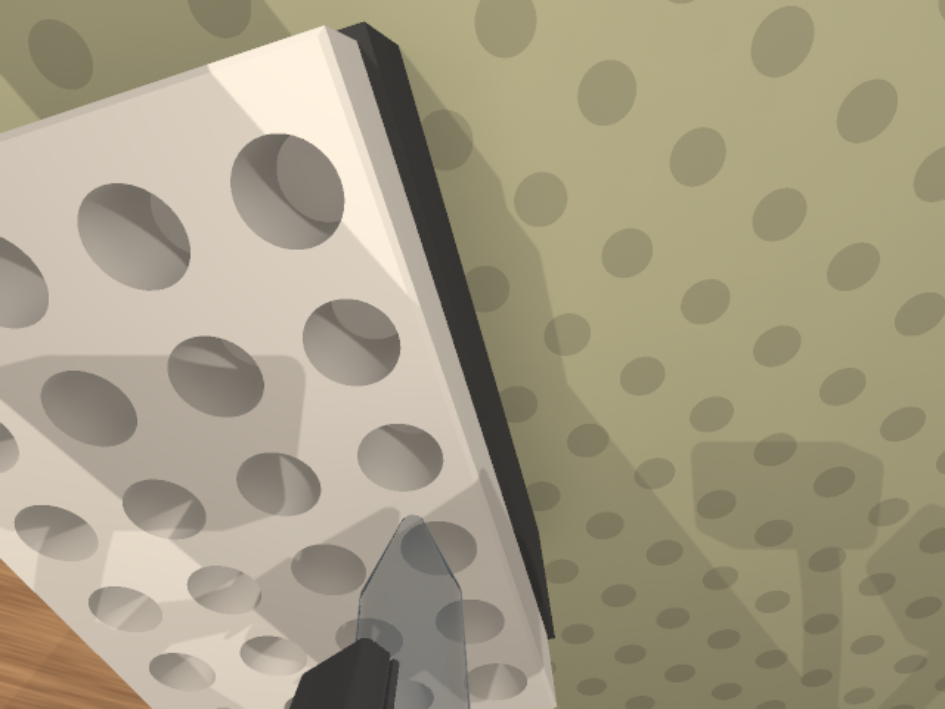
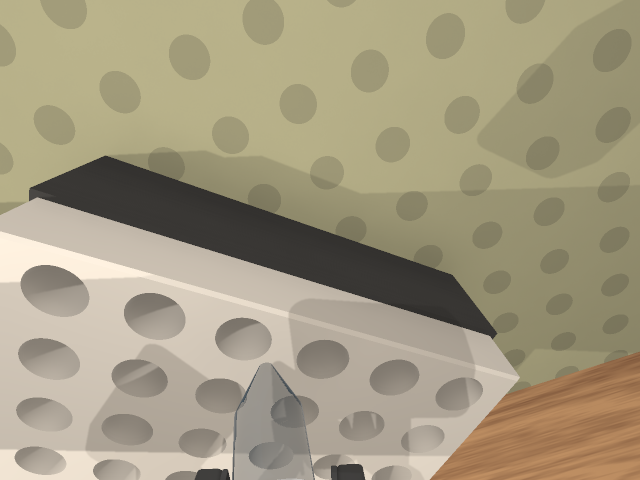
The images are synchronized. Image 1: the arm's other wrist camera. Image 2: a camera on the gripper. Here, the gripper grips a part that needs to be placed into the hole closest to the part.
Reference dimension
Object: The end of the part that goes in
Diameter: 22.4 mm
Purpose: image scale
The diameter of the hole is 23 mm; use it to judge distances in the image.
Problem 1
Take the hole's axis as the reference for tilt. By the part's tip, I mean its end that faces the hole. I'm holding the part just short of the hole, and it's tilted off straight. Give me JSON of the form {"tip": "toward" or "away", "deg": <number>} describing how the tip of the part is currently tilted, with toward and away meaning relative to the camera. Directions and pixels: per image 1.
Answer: {"tip": "toward", "deg": 5}
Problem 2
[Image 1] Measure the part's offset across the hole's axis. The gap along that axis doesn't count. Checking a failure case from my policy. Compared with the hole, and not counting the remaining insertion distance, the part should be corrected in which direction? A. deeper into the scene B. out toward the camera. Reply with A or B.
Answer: B
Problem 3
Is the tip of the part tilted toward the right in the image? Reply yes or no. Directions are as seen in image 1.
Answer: no
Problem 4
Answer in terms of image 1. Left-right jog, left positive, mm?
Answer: 5.7 mm
